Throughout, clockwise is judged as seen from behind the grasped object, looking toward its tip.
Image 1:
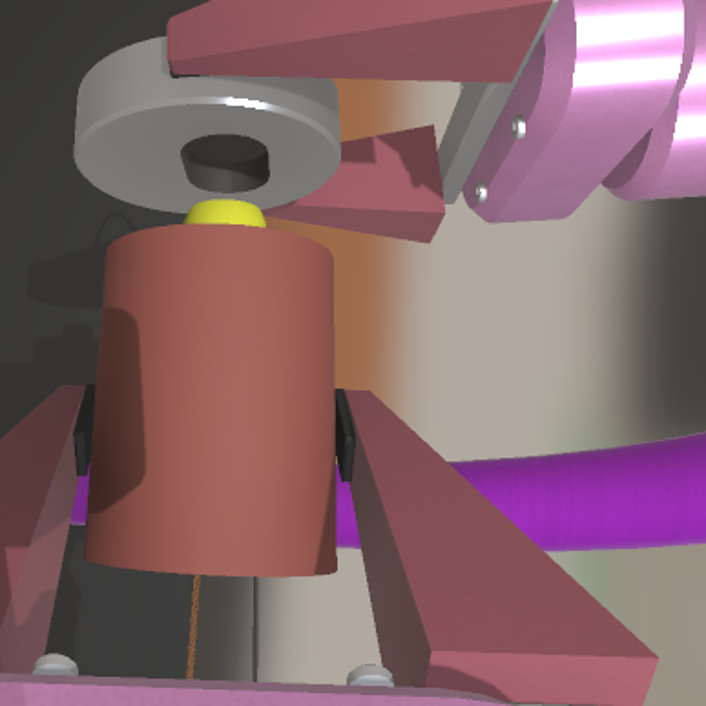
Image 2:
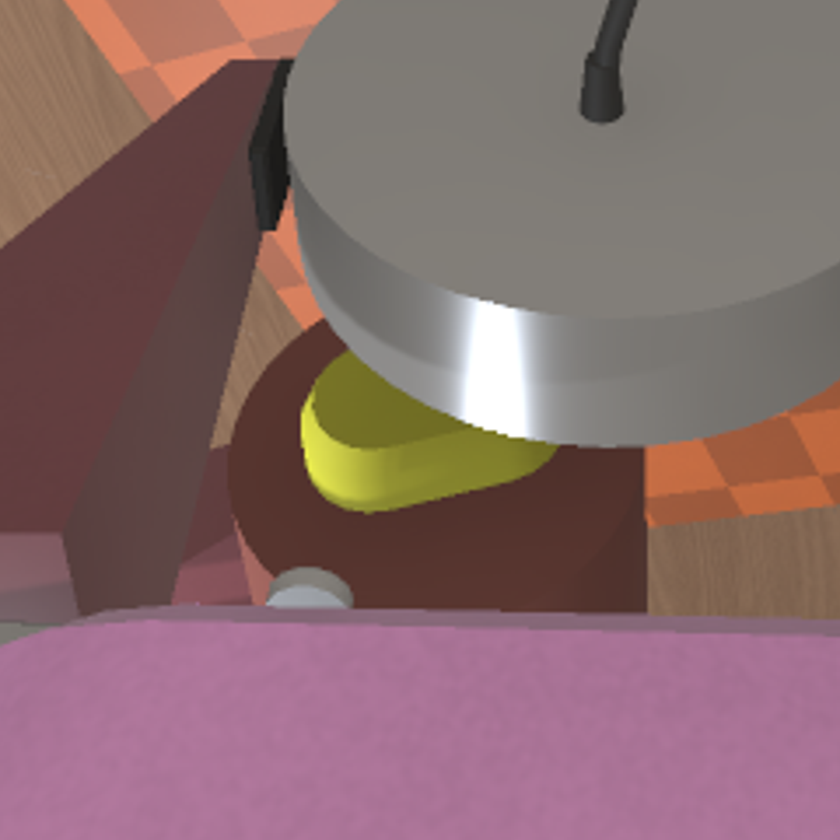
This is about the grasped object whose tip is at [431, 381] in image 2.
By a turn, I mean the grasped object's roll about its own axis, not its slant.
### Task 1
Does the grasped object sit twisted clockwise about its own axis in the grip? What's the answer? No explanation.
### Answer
Yes
